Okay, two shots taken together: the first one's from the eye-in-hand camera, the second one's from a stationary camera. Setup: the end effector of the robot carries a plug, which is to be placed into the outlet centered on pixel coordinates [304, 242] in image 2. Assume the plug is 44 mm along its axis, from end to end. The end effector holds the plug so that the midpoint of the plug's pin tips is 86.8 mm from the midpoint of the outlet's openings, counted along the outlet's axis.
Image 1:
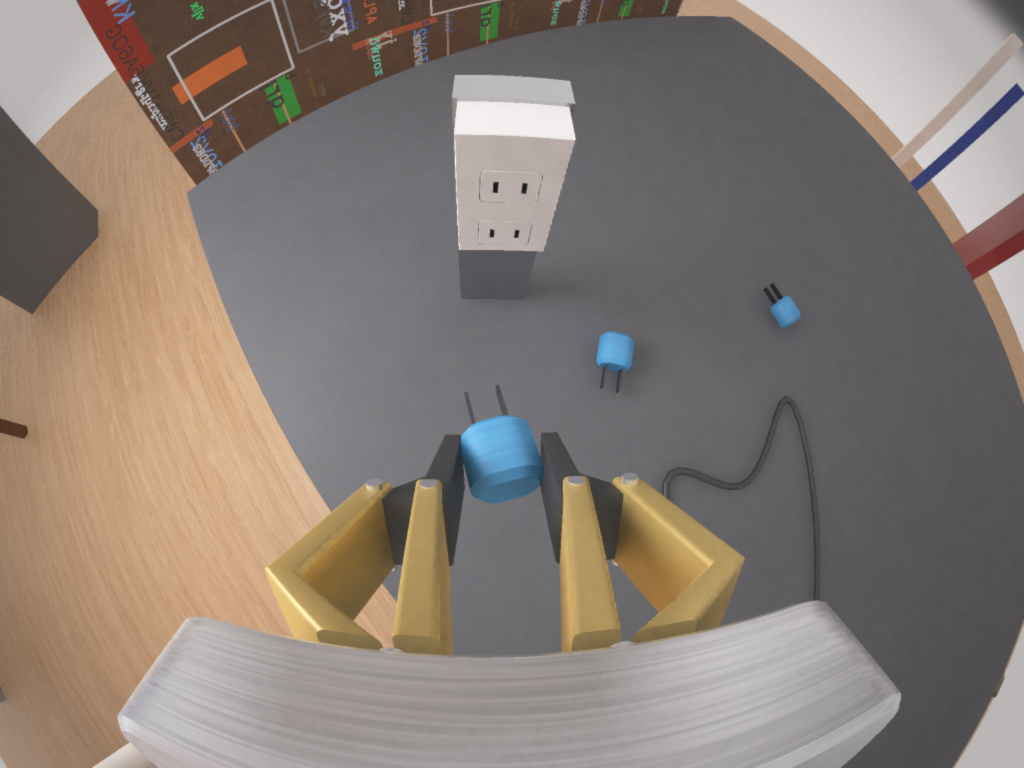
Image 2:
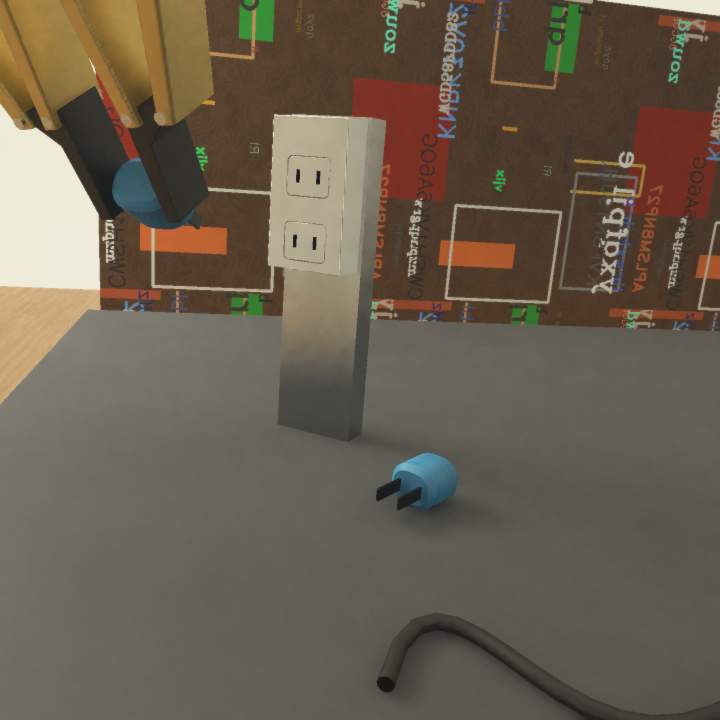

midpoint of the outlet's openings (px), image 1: [504, 233]
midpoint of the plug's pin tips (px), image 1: [482, 392]
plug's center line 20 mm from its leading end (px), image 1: [493, 433]
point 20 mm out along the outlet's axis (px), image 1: [505, 266]
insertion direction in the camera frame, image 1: [-0.03, -0.97, 0.25]
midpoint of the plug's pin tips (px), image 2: [186, 222]
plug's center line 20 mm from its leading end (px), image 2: [167, 205]
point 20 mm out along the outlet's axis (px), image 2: [285, 244]
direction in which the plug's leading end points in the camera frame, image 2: [0.18, 0.18, 0.97]
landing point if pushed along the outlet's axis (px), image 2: [287, 216]
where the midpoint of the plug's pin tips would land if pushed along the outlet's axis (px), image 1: [482, 217]
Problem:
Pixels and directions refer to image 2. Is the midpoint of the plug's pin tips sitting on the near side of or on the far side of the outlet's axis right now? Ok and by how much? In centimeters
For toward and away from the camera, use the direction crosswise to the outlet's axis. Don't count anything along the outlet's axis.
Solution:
far side, 0.92 cm
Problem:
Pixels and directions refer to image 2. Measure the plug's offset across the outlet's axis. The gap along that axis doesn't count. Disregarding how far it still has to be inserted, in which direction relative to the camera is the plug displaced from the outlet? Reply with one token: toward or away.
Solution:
away
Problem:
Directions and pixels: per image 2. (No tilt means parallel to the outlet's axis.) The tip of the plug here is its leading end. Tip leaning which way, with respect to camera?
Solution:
Away from the camera.
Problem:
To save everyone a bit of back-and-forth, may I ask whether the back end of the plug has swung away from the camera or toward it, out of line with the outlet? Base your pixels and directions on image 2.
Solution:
Toward
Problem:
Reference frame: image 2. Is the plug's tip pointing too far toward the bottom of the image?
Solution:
Yes
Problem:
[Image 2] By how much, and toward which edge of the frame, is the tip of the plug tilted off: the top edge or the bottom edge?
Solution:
21.4° toward the bottom edge
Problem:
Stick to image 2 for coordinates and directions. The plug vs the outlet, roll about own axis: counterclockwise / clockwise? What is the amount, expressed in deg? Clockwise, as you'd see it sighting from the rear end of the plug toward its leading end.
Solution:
counterclockwise, 3.6 deg
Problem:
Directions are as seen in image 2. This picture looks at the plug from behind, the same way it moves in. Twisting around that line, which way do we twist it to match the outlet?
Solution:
Clockwise.
